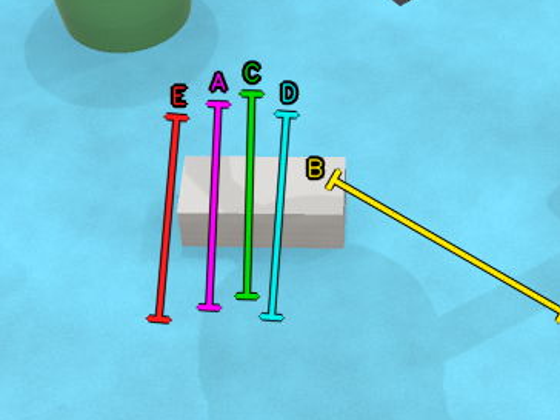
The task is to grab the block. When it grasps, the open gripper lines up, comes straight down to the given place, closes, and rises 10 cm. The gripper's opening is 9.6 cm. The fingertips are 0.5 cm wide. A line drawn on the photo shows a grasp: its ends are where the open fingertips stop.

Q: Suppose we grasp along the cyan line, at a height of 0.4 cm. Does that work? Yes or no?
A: Yes
